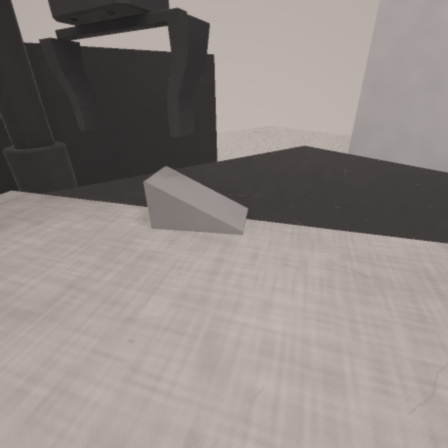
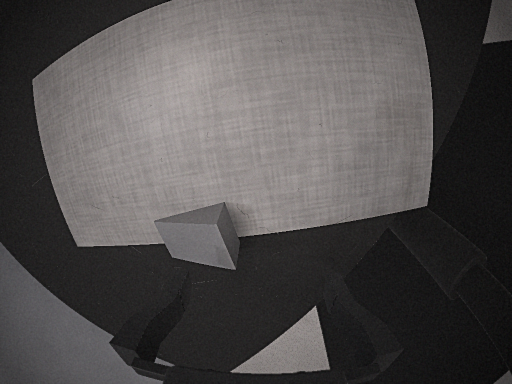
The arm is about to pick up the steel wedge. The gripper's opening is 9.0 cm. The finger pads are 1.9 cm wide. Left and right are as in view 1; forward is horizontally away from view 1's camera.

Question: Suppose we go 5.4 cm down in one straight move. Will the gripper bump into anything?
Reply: Yes.
